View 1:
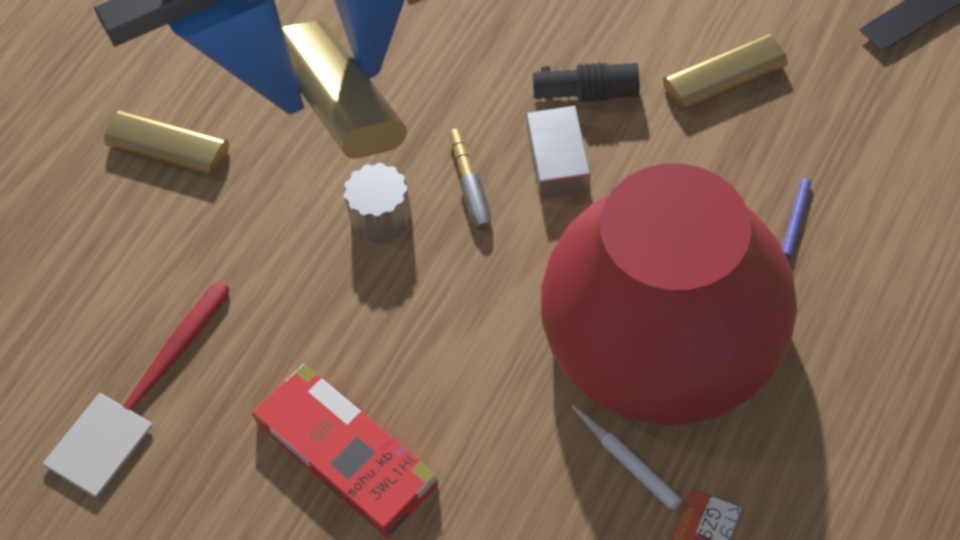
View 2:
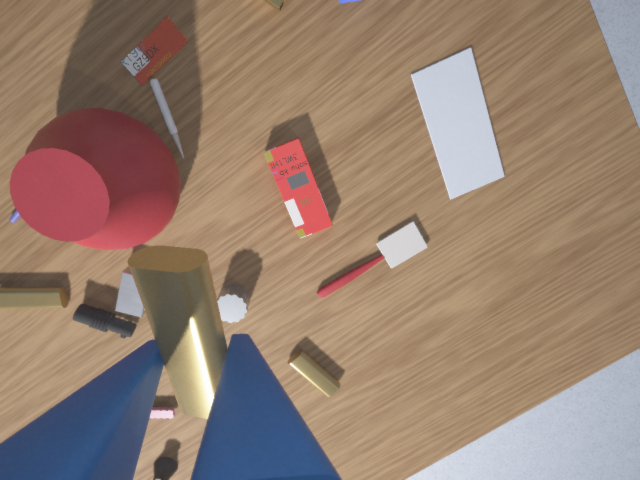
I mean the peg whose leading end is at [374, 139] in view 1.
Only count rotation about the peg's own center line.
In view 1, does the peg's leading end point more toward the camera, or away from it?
Toward
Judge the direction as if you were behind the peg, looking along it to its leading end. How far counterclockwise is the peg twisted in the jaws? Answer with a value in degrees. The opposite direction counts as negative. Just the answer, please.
16
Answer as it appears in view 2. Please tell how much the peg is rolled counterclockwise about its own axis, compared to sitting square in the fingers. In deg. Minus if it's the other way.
-16
